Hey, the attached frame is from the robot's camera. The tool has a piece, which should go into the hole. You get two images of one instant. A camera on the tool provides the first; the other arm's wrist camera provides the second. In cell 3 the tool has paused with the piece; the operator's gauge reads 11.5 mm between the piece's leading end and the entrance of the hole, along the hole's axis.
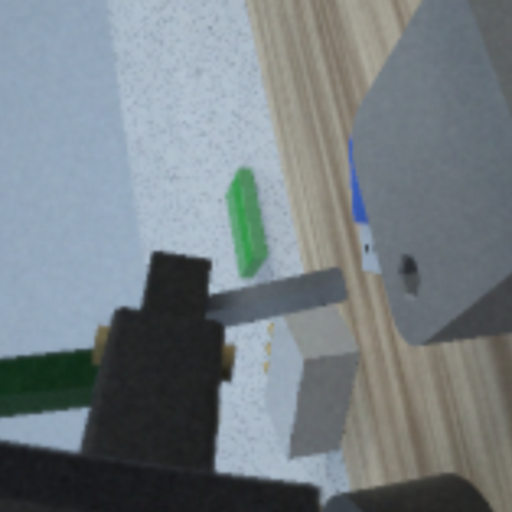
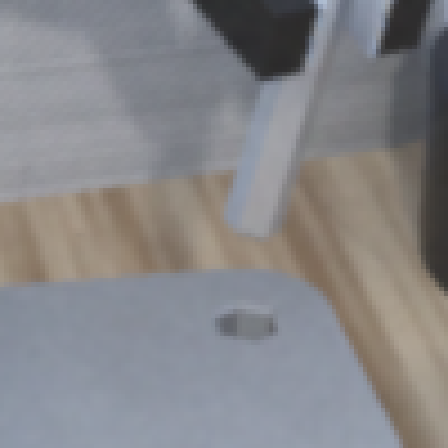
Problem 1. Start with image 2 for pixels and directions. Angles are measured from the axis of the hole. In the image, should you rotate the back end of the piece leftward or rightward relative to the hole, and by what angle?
Leftward, 13°
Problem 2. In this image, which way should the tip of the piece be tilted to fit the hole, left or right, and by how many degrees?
Right, 13 degrees
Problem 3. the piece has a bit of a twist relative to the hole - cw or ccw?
ccw
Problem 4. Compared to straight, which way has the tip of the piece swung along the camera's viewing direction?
Toward the camera
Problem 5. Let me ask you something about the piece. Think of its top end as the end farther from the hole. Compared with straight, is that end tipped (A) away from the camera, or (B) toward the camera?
A
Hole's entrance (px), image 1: (408, 277)
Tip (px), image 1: (343, 283)
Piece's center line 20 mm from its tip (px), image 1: (218, 311)
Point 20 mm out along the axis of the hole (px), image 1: (291, 289)
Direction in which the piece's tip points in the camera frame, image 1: [0.97, -0.22, 0.10]
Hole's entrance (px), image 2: (246, 321)
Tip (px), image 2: (250, 228)
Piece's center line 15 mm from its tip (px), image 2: (288, 102)
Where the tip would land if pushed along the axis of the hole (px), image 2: (246, 321)
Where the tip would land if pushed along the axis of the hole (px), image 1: (408, 277)
